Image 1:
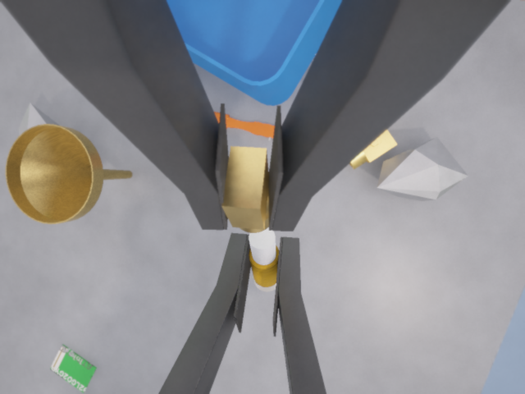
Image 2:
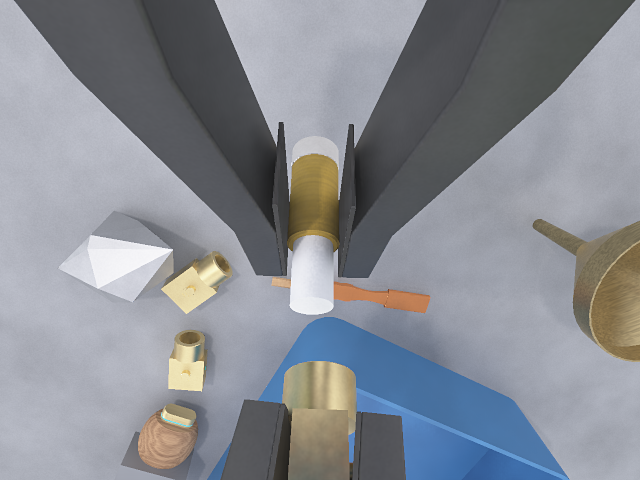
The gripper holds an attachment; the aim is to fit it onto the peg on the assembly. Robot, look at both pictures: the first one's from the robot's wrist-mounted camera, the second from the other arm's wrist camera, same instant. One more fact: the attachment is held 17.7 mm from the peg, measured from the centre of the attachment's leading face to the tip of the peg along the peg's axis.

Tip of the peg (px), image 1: (261, 237)
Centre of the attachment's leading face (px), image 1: (254, 212)
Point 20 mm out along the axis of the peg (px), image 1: (259, 215)
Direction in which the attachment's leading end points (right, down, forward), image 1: [0.06, 0.36, 0.93]
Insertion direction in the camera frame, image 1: [0.05, 0.54, 0.84]
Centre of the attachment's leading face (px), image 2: (320, 377)
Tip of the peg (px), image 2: (311, 306)
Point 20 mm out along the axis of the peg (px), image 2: (309, 384)
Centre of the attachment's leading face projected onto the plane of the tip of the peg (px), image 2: (320, 310)
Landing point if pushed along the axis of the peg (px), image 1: (257, 231)
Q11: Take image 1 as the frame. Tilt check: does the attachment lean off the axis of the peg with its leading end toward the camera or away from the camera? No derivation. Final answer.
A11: Away
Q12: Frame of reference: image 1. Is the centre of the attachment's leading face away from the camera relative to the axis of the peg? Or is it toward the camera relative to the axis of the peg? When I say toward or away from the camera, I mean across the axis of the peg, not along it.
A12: Away
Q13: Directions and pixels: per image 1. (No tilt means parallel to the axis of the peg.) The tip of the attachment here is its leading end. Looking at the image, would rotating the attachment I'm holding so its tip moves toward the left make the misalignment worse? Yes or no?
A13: No
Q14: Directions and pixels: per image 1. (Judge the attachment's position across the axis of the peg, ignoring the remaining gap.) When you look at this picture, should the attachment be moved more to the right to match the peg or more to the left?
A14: right
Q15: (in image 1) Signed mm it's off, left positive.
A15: 2 mm
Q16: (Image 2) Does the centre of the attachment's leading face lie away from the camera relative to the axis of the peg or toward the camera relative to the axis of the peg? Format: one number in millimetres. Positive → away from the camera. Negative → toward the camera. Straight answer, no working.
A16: 2
